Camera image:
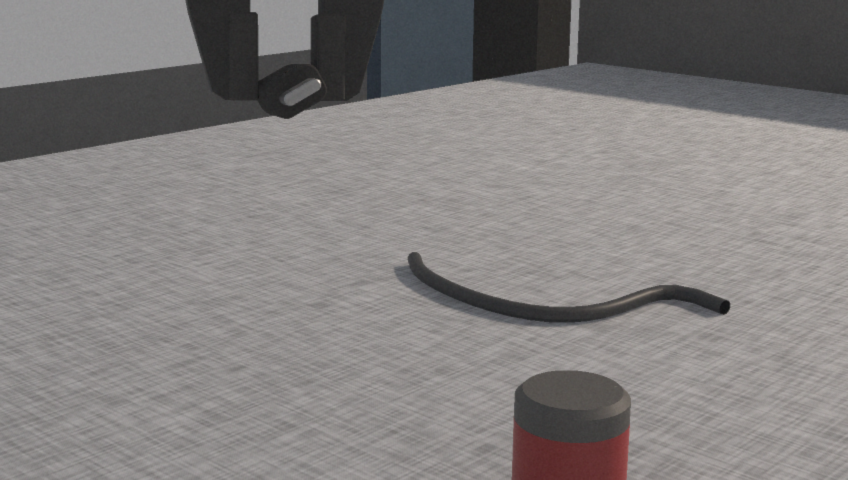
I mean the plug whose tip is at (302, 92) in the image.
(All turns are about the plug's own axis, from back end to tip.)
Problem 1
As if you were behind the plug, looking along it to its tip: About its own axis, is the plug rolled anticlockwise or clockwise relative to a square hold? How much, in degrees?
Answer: clockwise, 30°
